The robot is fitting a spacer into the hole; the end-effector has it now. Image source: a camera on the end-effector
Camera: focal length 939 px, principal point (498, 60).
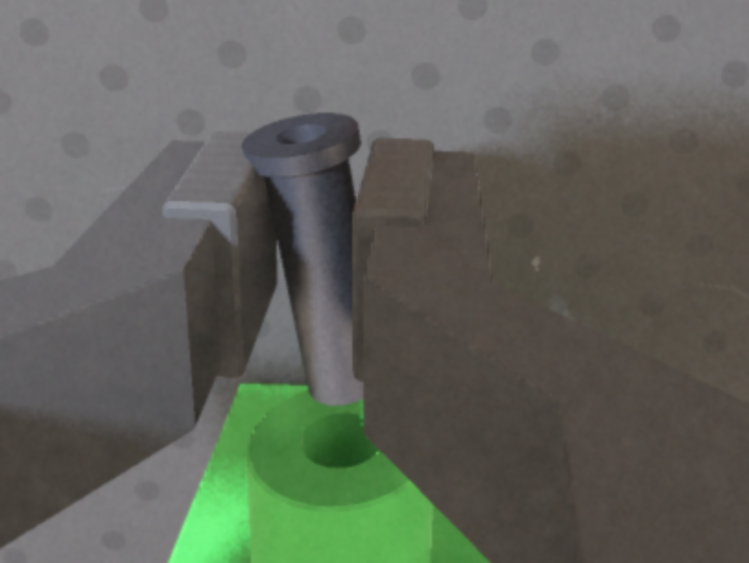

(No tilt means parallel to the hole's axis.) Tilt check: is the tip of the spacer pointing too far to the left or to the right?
right

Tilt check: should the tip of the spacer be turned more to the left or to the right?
left

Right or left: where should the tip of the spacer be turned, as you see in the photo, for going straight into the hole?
left

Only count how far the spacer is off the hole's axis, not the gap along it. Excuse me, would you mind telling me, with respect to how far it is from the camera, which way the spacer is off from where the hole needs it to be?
Too near the camera

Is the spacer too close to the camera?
Yes.

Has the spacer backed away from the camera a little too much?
No

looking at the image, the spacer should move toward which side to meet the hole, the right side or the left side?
the left side

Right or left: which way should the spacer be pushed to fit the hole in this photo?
It should be pushed to the left.
